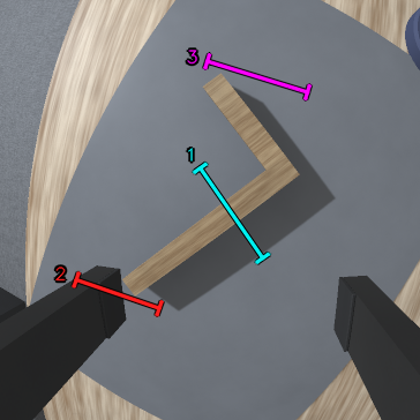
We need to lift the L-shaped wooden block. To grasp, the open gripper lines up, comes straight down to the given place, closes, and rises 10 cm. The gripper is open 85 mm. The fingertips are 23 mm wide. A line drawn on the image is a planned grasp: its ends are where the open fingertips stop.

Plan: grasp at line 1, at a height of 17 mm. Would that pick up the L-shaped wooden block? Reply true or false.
true
